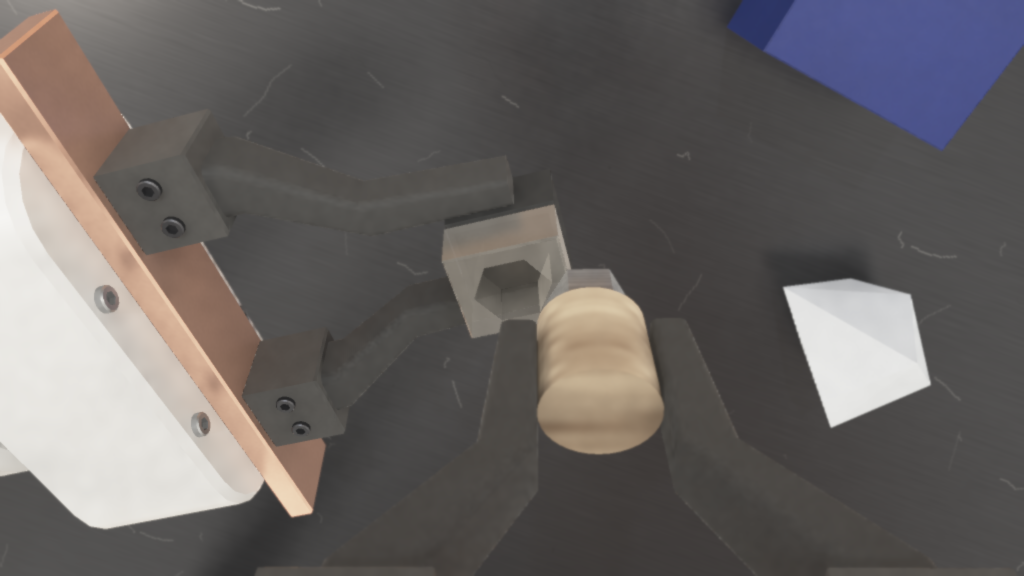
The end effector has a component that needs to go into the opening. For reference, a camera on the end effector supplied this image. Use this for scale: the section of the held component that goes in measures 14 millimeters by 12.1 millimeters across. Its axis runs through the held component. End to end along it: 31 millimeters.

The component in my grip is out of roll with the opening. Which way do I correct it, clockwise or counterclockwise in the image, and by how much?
Counterclockwise, by 12.7°.
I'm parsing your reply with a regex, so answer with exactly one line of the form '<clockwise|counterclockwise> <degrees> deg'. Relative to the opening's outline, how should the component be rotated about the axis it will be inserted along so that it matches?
counterclockwise 12.7 deg
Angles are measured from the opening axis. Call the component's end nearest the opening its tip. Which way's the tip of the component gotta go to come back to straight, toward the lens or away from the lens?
Toward
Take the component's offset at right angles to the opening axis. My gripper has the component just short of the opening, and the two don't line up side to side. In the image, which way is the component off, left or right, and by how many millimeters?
Right, 13 mm
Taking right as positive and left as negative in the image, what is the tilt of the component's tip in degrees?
1.9°
